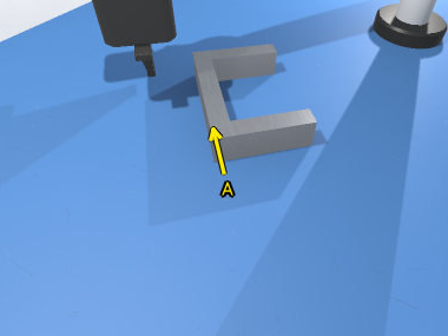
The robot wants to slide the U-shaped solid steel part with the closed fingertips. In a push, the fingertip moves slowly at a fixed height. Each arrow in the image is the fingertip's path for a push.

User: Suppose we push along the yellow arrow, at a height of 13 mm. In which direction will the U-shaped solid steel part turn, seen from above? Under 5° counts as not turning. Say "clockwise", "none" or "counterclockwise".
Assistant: clockwise
